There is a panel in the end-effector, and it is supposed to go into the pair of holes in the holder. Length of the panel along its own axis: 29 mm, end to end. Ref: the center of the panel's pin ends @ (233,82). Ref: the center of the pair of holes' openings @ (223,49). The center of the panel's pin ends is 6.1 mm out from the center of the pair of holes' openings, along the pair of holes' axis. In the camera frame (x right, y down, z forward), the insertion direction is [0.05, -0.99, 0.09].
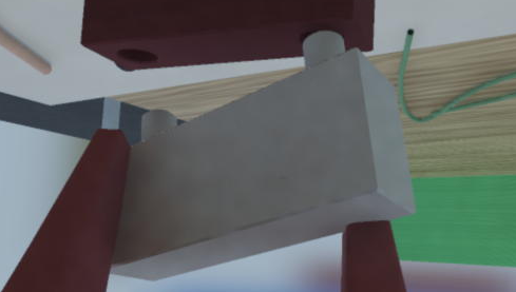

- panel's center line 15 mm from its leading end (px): (237,161)
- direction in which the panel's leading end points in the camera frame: [-0.08, -0.93, 0.36]
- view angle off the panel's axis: 57.1°
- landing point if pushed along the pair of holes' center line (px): (235,48)
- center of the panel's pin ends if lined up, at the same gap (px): (221,82)
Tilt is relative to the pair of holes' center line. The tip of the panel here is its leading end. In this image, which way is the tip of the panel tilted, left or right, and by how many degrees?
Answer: Left, 5.4 degrees
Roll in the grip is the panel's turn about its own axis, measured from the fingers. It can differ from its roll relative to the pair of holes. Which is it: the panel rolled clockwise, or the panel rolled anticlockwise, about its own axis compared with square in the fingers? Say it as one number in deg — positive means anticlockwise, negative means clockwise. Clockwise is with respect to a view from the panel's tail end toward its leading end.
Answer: 32.0
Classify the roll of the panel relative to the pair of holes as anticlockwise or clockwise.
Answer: anticlockwise
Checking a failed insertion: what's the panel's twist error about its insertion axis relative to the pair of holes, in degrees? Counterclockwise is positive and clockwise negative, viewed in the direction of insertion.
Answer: 12.7°
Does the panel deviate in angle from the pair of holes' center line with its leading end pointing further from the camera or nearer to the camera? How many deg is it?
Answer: 16.4° further
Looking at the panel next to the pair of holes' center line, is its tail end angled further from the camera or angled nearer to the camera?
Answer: nearer
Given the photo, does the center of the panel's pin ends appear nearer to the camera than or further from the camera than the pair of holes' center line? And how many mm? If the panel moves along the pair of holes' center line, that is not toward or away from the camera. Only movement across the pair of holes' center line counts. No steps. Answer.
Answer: 1 mm nearer
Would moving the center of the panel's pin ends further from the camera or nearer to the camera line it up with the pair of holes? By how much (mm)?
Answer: 1 mm further
